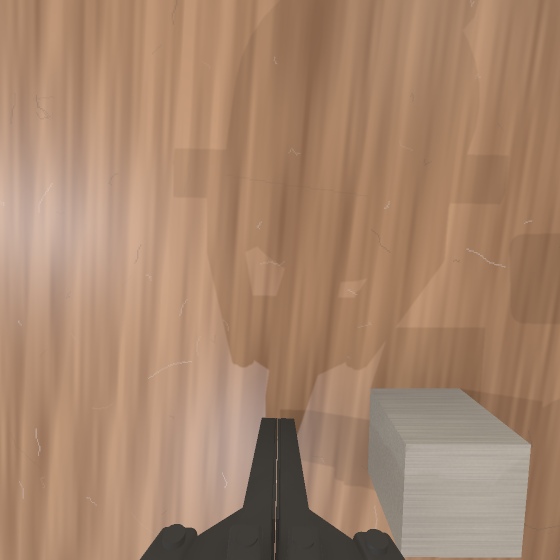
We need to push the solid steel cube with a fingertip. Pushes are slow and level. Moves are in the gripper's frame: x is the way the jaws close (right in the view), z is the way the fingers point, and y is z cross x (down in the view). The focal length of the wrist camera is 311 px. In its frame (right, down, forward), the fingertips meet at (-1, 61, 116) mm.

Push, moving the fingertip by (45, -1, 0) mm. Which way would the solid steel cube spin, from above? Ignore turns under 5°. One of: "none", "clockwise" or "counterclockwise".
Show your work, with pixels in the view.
The push goes from (277, 442) to (398, 444).
In the view, it goes mostly right.
The center of mass is at (434, 460). Projected to the push's height, it's at (422, 443).
The push's line passes through the center of mass.
Pushing right, through the center of mass, slides it with almost no turn.
Answer: none
